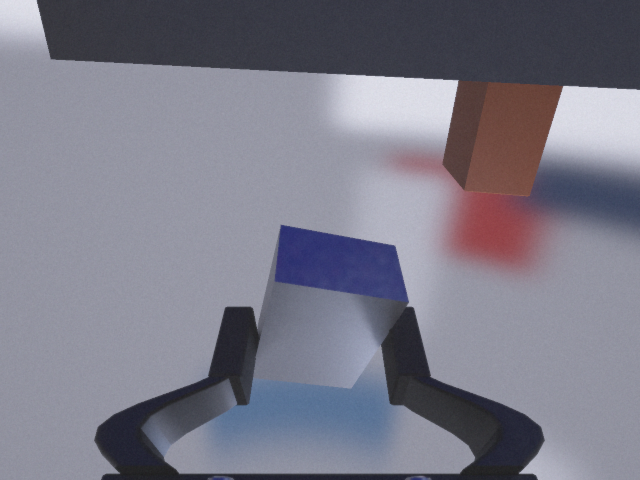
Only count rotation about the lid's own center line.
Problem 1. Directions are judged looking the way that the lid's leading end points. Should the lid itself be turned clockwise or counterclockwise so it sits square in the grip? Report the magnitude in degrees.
Counterclockwise, 14°

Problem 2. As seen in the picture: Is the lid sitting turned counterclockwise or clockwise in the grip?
Clockwise

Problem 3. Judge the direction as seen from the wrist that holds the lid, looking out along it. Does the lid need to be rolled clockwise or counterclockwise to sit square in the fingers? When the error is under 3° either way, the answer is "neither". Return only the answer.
Counterclockwise
